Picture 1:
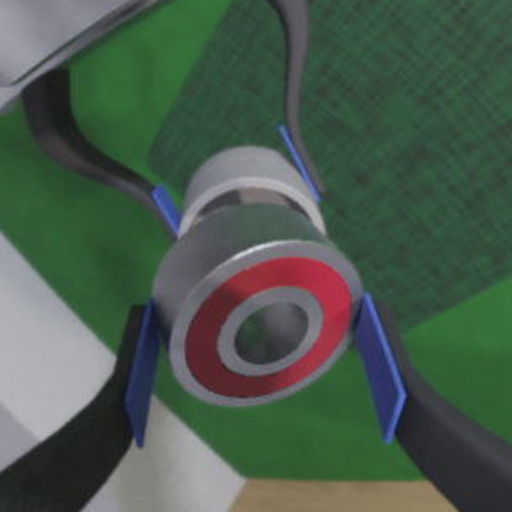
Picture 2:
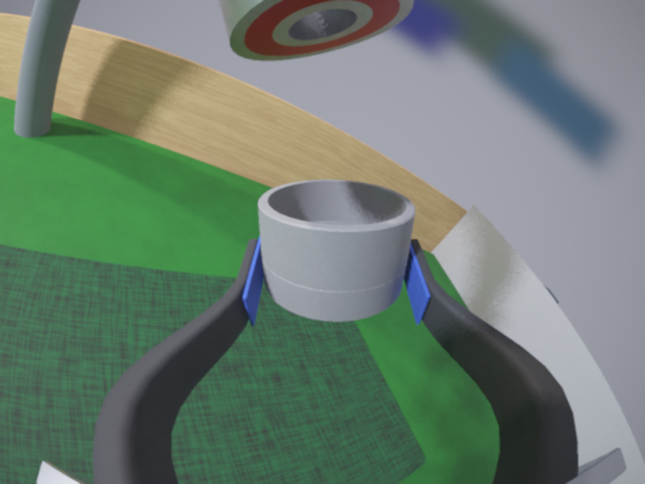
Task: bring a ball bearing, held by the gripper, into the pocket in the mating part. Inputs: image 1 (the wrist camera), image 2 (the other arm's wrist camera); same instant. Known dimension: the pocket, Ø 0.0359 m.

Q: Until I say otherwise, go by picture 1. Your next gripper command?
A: Swing the ball bearing's back end 18° to the left, pivoting on its leading end. Shift the ball bearing 2.0 mm to the right and 15.5 mm away from the viewer. Then push it straight in.
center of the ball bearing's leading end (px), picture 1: [245, 288]
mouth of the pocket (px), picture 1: [251, 246]
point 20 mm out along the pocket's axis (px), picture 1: [254, 290]
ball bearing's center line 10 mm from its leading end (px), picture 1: [264, 321]
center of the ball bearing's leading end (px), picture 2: [322, 25]
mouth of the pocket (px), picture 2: [337, 198]
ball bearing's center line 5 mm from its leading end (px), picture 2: [316, 4]
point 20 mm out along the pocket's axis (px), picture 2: [340, 120]
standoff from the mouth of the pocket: 39.6 mm
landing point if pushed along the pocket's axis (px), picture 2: [318, 218]
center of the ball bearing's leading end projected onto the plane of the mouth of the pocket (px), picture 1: [241, 195]
